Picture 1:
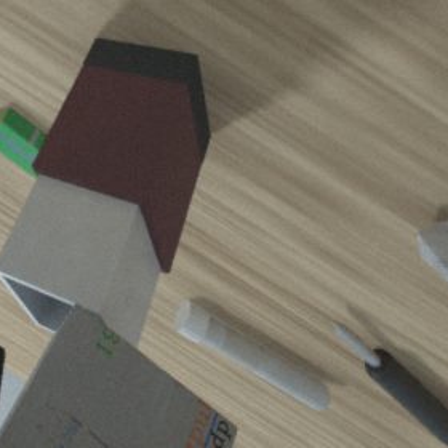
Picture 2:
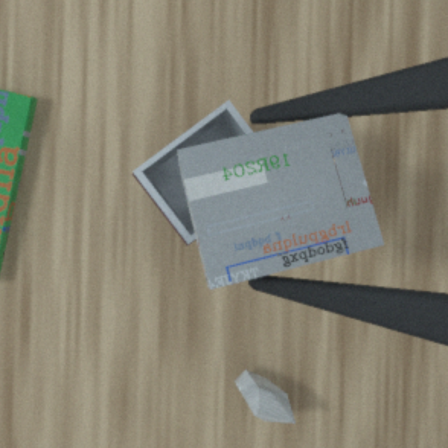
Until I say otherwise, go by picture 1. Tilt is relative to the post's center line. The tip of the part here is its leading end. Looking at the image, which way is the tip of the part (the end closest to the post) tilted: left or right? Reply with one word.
right
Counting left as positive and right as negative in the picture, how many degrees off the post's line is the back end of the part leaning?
8°
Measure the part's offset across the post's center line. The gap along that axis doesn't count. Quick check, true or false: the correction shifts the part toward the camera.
False
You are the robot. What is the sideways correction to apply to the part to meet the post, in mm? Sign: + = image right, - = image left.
-15.1 mm
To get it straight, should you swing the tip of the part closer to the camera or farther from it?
closer
